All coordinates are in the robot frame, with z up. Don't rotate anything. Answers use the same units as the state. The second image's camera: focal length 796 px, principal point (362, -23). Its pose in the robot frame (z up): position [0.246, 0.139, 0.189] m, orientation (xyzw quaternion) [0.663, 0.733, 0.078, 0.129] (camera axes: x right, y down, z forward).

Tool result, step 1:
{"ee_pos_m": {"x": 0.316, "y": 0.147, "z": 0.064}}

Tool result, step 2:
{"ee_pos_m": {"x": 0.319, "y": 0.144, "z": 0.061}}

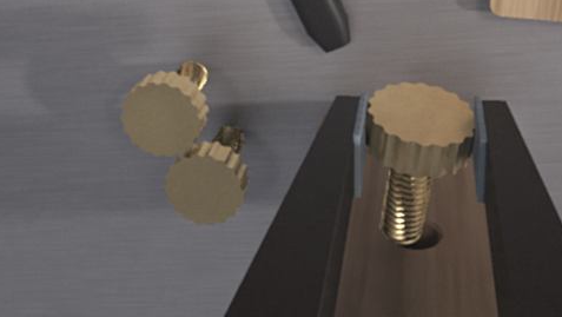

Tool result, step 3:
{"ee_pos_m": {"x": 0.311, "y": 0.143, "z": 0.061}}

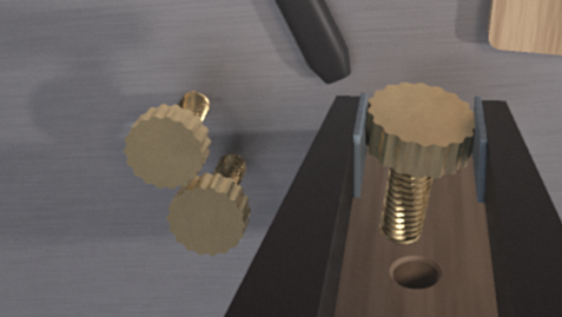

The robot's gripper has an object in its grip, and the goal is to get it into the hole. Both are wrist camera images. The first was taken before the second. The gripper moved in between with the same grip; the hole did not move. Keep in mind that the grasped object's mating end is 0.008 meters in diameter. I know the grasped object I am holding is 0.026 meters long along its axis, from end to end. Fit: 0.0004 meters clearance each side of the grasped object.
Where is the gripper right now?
{"x": 0.311, "y": 0.143, "z": 0.061}
